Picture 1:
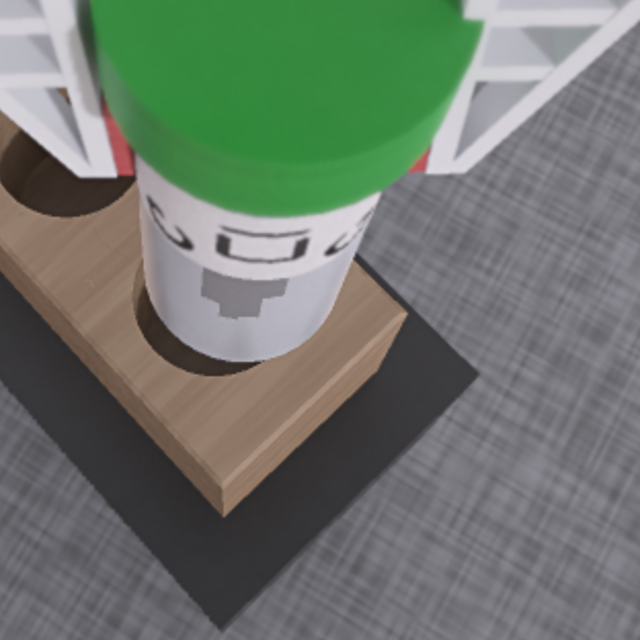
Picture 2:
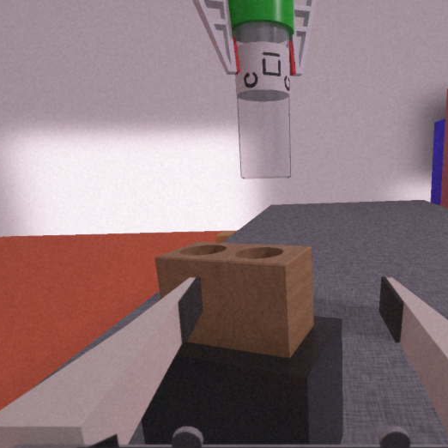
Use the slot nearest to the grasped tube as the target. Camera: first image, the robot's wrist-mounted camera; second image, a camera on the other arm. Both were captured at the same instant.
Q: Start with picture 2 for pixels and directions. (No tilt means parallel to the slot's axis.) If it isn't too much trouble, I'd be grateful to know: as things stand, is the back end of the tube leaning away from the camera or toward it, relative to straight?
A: Away
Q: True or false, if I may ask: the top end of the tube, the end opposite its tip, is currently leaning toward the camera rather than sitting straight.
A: False
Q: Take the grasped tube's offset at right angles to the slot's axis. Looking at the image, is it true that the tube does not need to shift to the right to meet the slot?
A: Yes
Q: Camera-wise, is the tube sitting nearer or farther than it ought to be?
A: nearer
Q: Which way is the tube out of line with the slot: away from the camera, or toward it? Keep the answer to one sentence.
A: It is out of line toward the camera.
